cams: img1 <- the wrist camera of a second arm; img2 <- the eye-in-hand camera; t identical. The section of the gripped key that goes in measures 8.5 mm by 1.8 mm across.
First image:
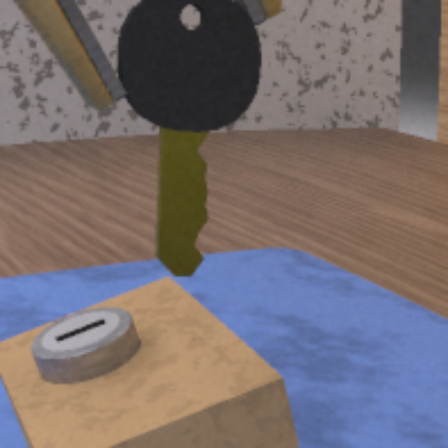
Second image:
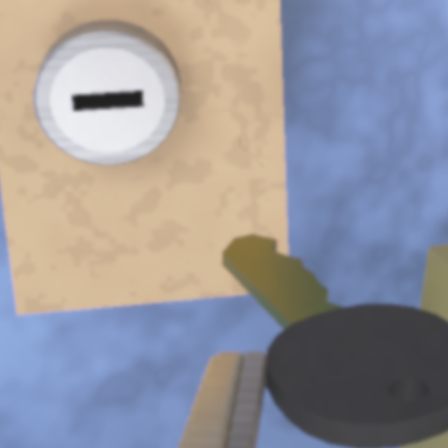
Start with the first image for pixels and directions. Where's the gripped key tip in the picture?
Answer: (181, 275)
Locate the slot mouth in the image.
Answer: (80, 330)
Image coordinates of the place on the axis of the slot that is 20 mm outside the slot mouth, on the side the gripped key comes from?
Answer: (43, 227)
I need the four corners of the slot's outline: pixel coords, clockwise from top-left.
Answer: (54, 338), (102, 319), (106, 323), (57, 342)
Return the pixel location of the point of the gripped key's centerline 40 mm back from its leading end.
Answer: (190, 21)
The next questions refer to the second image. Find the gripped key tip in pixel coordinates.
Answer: (243, 241)
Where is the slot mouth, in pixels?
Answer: (107, 100)
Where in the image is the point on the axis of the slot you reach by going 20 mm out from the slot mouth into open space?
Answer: (99, 163)
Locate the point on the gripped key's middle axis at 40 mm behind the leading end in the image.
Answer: (405, 398)
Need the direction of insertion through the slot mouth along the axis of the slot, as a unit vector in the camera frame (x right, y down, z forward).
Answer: [-0.16, -0.33, 0.93]
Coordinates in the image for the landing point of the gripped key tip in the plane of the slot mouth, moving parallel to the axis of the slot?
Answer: (239, 209)
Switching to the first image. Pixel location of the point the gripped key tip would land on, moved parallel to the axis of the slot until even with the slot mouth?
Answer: (197, 327)
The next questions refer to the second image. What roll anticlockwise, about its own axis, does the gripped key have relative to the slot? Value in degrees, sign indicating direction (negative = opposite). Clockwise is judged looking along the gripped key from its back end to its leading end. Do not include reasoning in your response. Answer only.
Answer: -1
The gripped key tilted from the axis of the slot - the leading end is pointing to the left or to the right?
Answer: left
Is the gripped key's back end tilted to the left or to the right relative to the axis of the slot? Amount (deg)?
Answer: right, 20°
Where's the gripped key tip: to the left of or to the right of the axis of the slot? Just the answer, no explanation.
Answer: right
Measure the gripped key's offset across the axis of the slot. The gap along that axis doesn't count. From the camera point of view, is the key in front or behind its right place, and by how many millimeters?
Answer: Behind, 16.5 mm
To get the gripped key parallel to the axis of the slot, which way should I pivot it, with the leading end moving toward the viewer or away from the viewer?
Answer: toward
